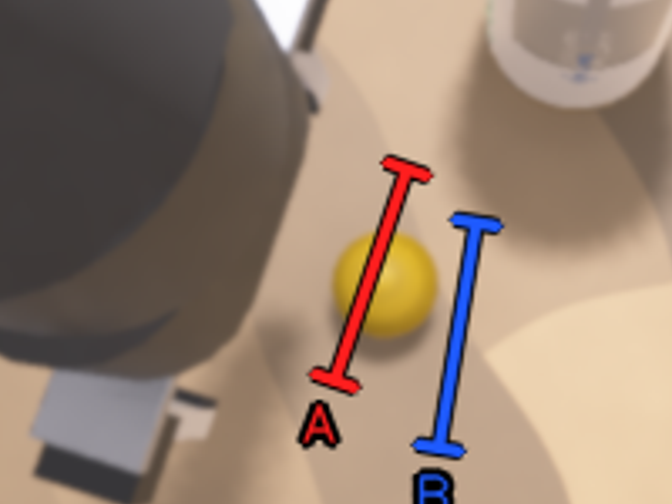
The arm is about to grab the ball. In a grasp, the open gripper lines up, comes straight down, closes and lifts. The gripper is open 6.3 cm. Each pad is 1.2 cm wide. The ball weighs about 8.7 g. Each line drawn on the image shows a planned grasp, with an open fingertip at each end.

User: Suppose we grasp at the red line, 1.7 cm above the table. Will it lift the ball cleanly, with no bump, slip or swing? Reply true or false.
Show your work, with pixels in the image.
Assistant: Open fingertips: [334, 380] and [407, 169]
Way in: clear.
The fingers overlap it by 1.3 cm from their tips.
Width at the pads: 2.9 cm
Once gripped, the pads press on it about 10° from head-on.
Weight: about 8.7 g
Center of mass: [385, 283], 0.5 cm horizontally from the middle of where it's gripped
The pads can hold that.
Answer: true
